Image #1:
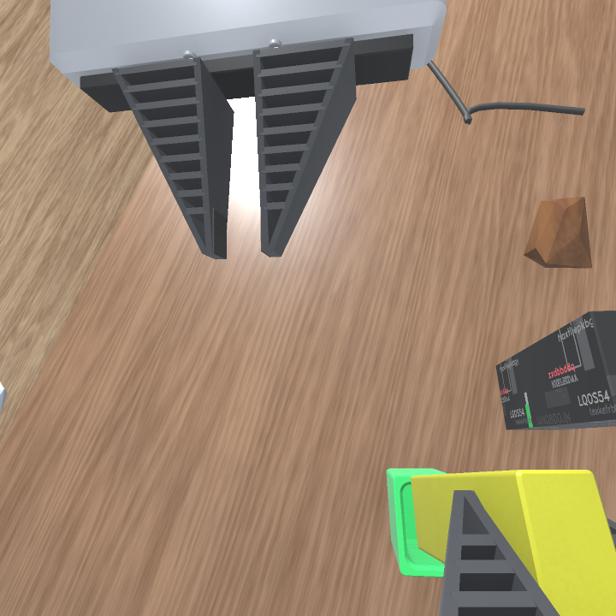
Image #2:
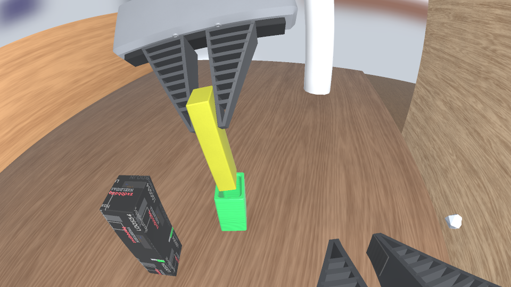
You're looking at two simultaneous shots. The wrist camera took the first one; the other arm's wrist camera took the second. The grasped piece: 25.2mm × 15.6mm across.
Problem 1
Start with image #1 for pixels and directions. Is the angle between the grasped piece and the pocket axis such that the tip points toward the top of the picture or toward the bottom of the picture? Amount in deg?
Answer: 4.9 deg down
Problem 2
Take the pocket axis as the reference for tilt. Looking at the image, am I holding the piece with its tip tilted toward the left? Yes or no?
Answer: Yes
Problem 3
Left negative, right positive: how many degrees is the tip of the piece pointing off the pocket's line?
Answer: -7.7°
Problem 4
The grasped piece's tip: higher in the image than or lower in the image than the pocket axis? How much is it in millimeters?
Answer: 6.9 mm higher
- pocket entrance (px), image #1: [430, 524]
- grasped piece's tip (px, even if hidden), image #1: [433, 511]
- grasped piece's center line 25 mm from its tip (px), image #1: [456, 516]
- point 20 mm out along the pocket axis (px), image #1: [439, 535]
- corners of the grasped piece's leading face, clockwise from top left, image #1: [411, 477], [447, 477], [457, 547], [419, 547]
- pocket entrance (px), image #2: [229, 185]
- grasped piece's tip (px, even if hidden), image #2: [228, 180]
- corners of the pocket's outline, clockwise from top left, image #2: [220, 175], [240, 174], [240, 196], [217, 196]
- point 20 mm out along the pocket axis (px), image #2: [227, 169]
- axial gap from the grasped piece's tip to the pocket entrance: 13.2 mm
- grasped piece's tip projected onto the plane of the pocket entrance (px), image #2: [229, 190]
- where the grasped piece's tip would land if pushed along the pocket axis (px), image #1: [428, 506]
